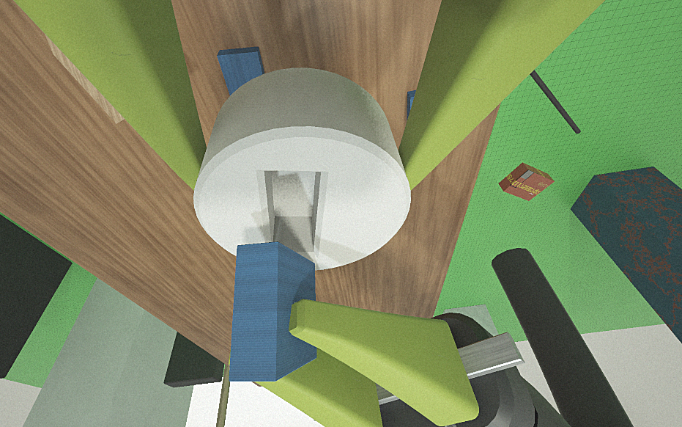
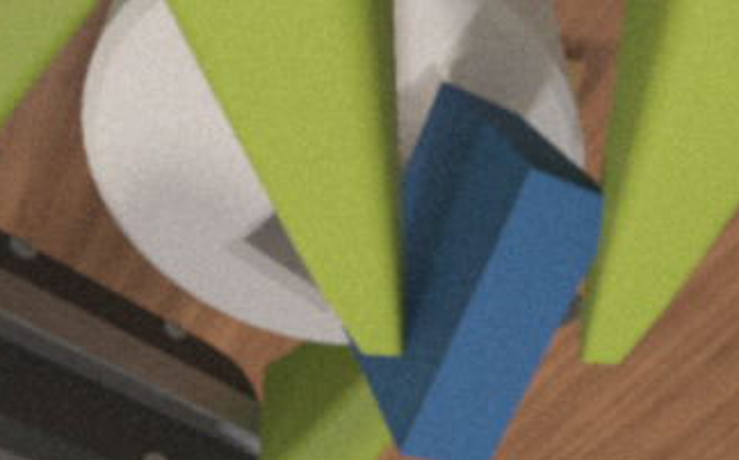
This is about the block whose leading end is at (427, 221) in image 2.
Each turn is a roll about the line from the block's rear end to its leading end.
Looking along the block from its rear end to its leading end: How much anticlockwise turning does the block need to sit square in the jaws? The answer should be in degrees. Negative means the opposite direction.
23
